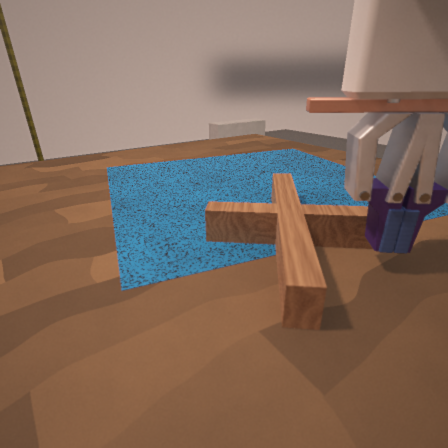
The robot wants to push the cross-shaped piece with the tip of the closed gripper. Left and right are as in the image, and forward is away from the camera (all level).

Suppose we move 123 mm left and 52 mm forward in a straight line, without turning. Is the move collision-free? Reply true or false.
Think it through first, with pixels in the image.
Path of the gripper's tip: (386, 243) to (179, 209)
Height above the table: 14 mm to 14 mm
After 27 mm, a finger hits the cross-shaped piece at (332, 214).
Answer: false
